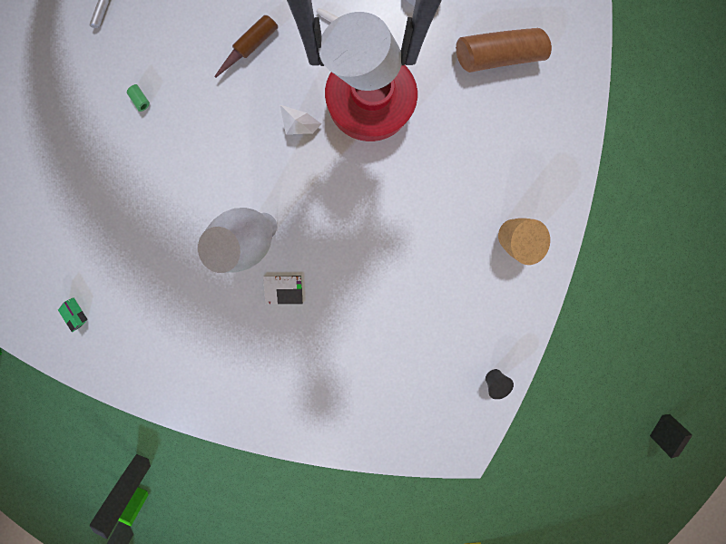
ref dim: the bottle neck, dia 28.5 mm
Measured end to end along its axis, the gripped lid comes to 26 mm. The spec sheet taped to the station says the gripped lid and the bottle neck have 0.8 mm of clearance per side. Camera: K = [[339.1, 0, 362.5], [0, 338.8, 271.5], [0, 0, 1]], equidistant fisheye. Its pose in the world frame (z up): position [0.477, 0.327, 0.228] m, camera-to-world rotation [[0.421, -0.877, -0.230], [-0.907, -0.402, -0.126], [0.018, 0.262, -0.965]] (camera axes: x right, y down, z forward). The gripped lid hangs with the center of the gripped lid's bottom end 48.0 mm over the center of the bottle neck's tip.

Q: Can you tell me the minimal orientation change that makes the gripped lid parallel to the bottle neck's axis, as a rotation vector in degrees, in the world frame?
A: [16, 8, 0]

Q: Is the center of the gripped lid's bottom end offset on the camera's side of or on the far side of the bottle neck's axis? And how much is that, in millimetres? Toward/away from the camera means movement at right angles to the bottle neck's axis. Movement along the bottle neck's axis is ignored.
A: camera's side, 1 mm

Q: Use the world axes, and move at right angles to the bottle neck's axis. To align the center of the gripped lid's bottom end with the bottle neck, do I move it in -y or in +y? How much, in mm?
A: -y, 3 mm

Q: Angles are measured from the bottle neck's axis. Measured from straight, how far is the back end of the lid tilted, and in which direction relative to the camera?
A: 3.0°, toward the camera

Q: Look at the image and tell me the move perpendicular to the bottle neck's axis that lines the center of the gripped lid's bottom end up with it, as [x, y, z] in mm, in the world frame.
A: [2.4, -2.8, 0.0]

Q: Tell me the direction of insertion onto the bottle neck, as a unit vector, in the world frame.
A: [0.00, 0.00, -1.00]
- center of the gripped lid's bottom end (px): [370, 61]
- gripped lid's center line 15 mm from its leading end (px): [360, 51]
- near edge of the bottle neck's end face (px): [370, 104]
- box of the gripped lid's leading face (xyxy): [339, 33, 402, 90]
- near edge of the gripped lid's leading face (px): [366, 90]
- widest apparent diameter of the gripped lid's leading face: 64 px
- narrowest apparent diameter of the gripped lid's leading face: 56 px
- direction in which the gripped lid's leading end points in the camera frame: [0.29, -0.26, 0.92]
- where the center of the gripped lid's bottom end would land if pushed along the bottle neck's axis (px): [367, 86]
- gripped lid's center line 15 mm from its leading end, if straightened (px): [371, 50]
